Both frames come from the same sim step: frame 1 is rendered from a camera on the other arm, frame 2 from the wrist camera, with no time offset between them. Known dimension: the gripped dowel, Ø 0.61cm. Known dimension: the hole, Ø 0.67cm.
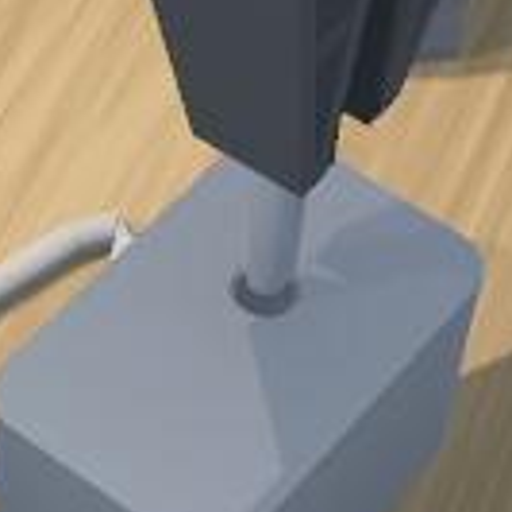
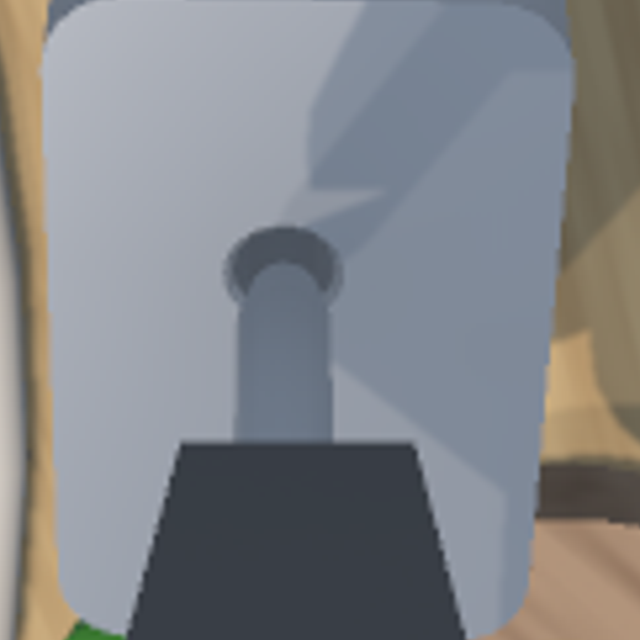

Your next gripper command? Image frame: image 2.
It's lined up and straight, so guide it straight in.
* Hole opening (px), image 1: (264, 288)
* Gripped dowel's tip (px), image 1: (266, 279)
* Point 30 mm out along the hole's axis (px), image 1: (289, 101)
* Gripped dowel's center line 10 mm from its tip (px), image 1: (274, 220)
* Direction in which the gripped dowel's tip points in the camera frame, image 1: [-0.04, 0.65, 0.76]
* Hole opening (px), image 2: (283, 275)
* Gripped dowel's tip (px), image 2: (284, 289)
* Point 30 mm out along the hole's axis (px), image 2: (280, 574)
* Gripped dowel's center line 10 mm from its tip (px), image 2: (283, 382)
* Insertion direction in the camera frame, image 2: [0.00, -0.64, 0.77]
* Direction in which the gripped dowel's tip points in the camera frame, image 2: [0.00, -0.63, 0.77]
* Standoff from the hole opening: 1.6 mm
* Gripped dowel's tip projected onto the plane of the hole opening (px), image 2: (284, 275)
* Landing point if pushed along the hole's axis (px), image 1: (265, 289)
